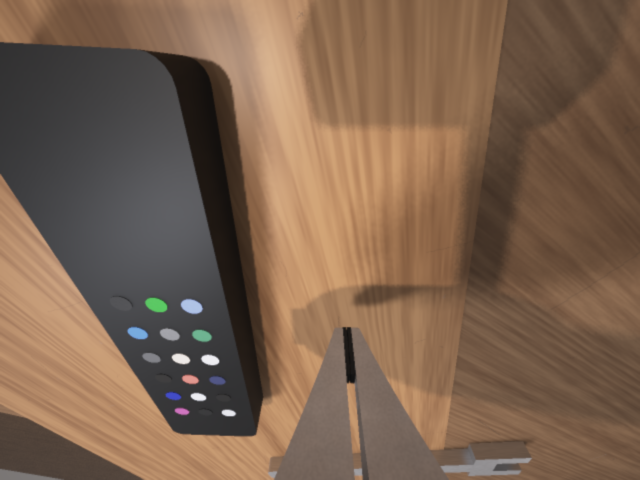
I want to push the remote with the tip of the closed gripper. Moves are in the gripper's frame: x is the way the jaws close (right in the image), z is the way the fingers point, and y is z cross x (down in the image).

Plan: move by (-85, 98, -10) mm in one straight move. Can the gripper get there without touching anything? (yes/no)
no

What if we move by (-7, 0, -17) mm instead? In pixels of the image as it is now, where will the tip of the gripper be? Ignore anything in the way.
(330, 370)

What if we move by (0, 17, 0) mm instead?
(344, 355)
